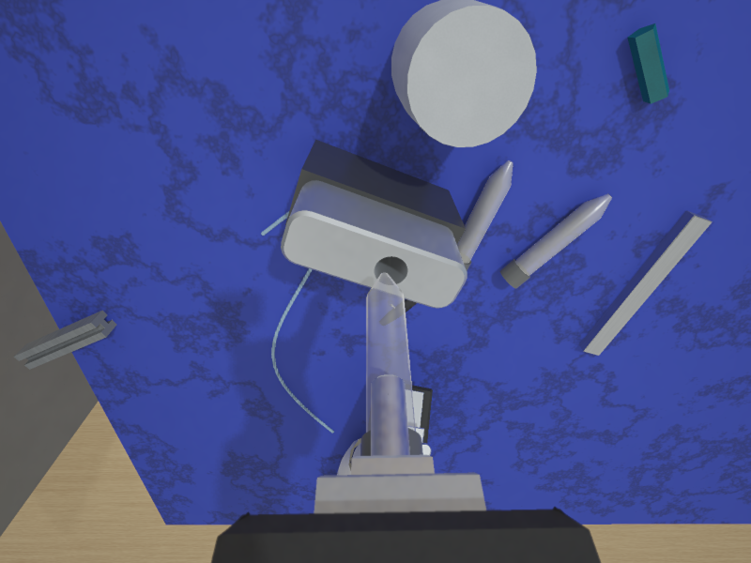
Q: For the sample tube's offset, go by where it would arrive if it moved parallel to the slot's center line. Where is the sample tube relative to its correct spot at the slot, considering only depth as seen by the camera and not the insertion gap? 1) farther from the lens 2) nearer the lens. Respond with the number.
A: 2
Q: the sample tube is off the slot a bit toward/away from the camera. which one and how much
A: toward, 8.9 mm
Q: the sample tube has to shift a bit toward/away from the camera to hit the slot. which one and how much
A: away, 8.9 mm
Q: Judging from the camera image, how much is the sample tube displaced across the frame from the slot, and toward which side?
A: 3.2 mm toward the left
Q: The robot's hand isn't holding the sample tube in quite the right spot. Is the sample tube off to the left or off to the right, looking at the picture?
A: It's off to the left.
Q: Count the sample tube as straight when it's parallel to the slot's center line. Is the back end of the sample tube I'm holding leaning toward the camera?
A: No.
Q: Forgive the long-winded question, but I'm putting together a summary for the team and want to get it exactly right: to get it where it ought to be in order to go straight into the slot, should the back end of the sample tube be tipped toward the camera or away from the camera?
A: Toward
